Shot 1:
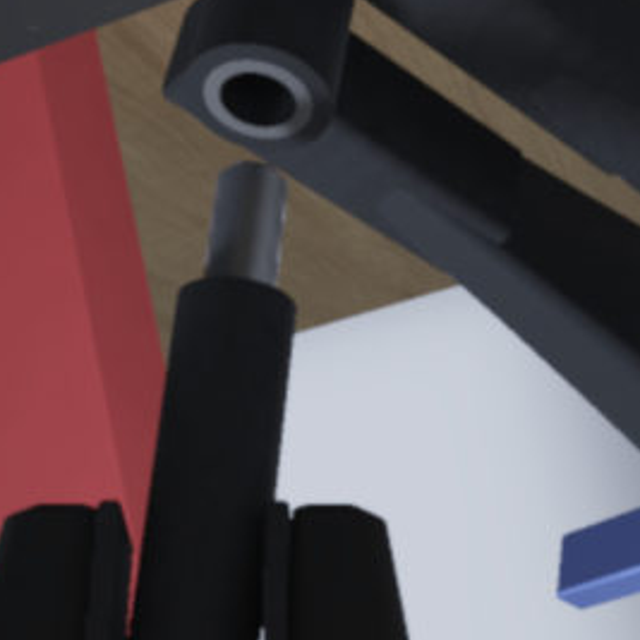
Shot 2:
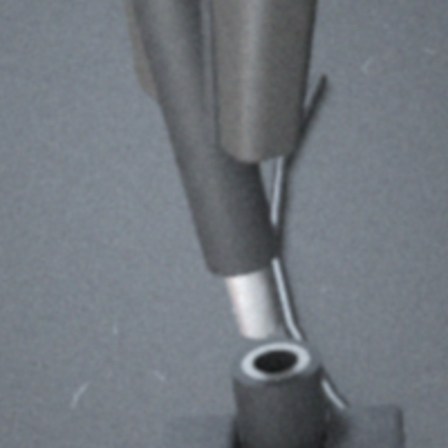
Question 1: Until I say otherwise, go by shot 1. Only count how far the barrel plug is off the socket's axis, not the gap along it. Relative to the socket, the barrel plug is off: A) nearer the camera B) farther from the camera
B
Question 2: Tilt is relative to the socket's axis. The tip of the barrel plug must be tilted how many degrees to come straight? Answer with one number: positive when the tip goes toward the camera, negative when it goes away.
-8°
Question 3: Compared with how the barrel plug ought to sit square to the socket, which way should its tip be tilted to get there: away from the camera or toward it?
Away from the camera
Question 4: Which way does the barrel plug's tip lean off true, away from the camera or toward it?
Toward
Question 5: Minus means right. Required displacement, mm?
1 mm
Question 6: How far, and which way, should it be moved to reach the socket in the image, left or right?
1 mm left
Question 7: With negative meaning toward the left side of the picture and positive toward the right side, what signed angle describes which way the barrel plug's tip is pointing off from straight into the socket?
-5°
